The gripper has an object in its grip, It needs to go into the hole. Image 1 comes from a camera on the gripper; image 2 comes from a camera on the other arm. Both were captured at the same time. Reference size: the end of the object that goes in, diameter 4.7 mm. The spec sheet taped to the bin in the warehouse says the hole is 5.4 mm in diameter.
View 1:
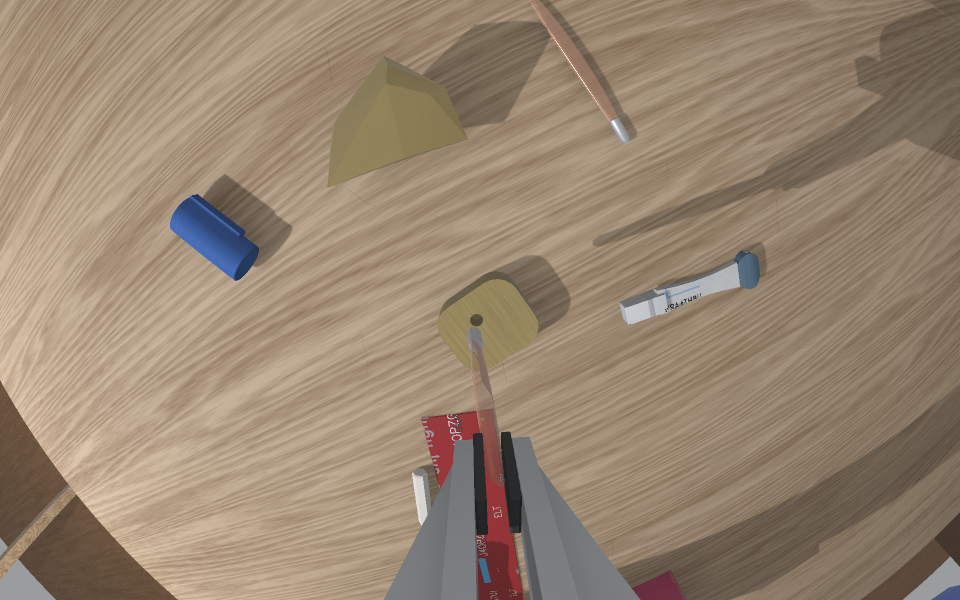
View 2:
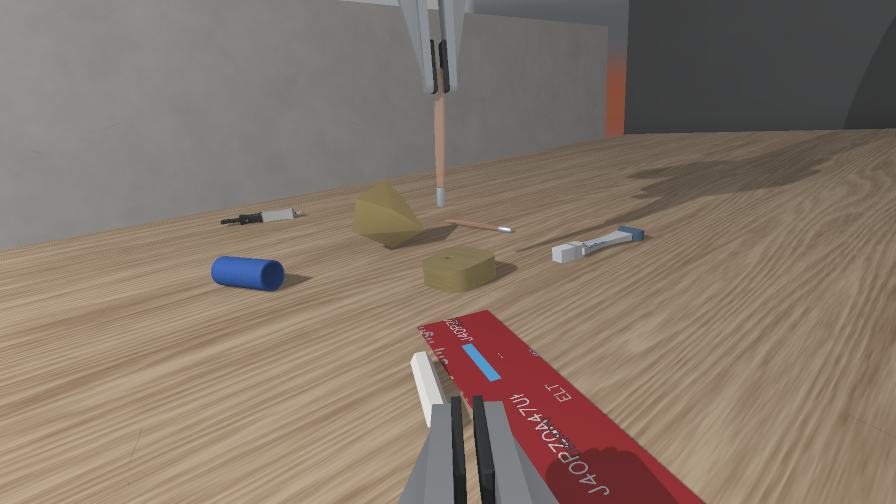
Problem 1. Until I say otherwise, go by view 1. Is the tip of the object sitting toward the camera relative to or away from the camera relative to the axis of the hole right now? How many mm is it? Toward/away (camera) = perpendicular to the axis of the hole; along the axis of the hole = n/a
Toward, 6.8 mm
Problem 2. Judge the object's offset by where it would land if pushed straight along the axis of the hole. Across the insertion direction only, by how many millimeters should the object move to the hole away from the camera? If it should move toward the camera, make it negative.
+6.8 mm
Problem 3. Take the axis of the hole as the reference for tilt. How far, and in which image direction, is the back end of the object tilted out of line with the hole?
4° to the right
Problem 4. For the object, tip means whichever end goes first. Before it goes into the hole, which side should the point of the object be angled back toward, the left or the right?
It should be angled back toward the right.
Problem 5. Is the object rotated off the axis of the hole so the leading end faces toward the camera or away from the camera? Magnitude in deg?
Toward, 4 degrees
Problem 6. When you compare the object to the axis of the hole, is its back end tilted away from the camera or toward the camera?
Away
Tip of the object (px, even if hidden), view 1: [473, 331]
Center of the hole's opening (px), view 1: [476, 320]
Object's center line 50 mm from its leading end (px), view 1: [487, 416]
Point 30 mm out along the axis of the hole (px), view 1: [476, 349]
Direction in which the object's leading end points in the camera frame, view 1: [-0.08, -0.37, 0.93]
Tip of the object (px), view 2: [440, 206]
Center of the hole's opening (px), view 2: [449, 257]
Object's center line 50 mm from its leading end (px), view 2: [440, 115]
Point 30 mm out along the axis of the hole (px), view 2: [444, 207]
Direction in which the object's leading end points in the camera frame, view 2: [0.00, 0.93, 0.37]
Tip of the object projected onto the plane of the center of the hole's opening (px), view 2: [445, 254]
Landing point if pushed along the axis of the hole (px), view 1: [474, 305]
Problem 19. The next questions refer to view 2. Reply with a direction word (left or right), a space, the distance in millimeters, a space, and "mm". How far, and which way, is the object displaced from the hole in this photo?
left 2.2 mm
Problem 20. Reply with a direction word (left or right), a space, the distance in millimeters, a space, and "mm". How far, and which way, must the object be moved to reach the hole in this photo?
right 2.2 mm
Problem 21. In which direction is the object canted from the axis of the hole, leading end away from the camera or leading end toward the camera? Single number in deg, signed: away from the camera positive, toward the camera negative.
+3
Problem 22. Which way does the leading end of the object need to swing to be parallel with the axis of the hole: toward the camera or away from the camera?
Toward
